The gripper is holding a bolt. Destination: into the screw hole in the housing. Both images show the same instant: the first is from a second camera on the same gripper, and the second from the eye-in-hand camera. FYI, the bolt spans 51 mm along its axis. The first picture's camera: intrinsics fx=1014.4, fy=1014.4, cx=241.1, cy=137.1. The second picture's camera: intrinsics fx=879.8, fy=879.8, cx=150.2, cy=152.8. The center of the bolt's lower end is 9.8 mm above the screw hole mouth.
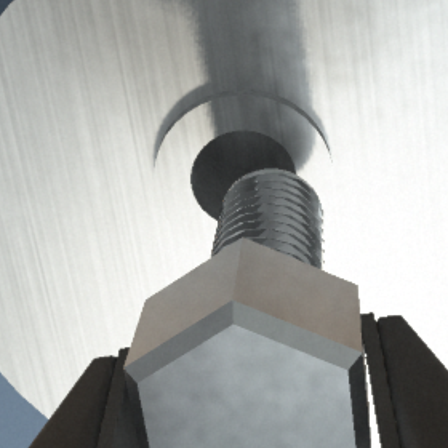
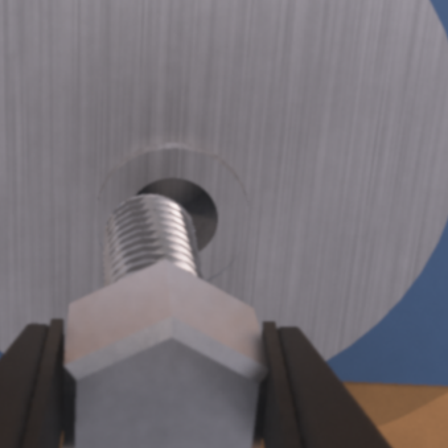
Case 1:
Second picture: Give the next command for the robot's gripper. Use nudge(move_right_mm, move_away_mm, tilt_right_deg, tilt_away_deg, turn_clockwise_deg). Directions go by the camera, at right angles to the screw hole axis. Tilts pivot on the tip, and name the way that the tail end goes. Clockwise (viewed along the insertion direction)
nudge(4.2, 2.0, -3, 0, 0)
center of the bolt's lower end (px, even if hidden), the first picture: [272, 214]
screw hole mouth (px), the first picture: [243, 180]
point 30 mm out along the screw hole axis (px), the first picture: [239, 272]
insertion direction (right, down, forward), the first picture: [0.02, -0.37, 0.93]
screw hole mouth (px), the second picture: [172, 219]
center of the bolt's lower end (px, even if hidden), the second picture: [149, 233]
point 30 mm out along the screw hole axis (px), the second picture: [173, 304]
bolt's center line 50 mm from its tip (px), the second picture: [164, 420]
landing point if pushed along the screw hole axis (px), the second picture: [150, 209]
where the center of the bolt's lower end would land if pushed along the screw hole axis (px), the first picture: [271, 187]
